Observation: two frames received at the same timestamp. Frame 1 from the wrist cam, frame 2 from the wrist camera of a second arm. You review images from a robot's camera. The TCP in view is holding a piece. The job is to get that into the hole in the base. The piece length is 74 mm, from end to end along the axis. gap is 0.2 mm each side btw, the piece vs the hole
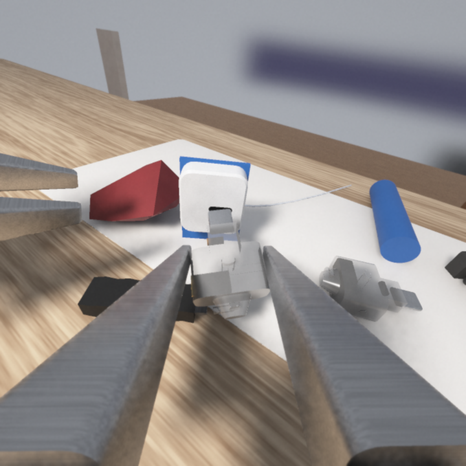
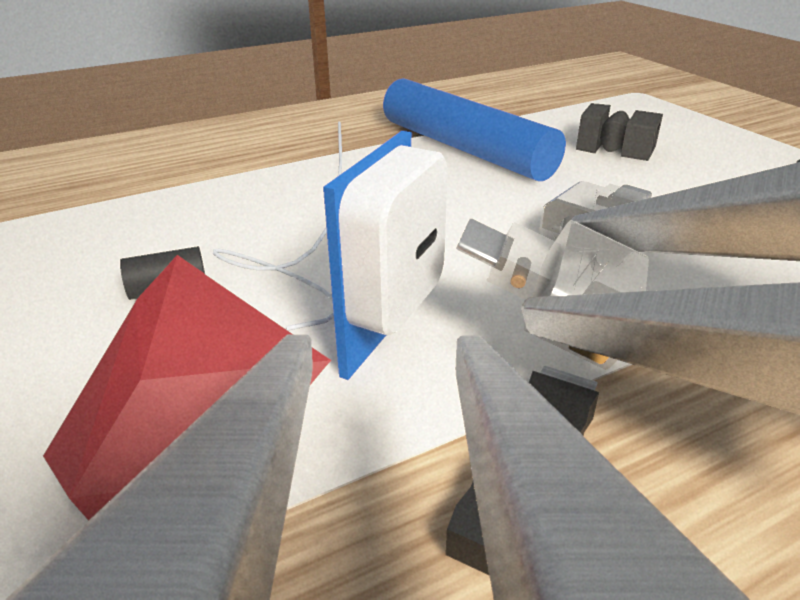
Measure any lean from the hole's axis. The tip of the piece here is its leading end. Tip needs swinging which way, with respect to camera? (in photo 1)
Away from the camera.
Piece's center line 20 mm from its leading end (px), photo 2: (514, 257)

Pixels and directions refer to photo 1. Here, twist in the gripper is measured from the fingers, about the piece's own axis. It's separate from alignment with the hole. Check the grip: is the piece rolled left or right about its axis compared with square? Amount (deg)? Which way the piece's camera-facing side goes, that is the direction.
1° right
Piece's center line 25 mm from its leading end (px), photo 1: (223, 241)
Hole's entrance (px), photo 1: (220, 210)

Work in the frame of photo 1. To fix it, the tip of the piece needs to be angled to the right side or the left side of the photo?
It needs to be angled to the right side.

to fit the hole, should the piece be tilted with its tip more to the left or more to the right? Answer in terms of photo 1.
right
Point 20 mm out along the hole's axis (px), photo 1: (219, 225)

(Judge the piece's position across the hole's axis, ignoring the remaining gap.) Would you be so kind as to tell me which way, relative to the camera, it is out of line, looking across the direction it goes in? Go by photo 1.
Toward the camera

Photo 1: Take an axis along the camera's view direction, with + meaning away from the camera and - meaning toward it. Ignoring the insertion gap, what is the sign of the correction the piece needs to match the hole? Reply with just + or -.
+
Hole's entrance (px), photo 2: (426, 243)
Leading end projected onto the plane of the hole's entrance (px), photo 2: (425, 224)
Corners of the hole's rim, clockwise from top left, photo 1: (209, 206), (231, 208), (230, 213), (209, 211)
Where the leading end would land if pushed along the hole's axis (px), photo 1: (219, 200)
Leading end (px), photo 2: (462, 233)

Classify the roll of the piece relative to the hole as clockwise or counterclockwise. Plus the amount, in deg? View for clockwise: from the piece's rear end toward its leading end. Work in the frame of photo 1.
6° counterclockwise

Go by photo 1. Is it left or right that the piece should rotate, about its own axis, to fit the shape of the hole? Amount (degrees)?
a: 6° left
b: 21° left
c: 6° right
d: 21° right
c
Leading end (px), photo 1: (219, 211)

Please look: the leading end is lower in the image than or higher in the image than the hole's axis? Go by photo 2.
Higher
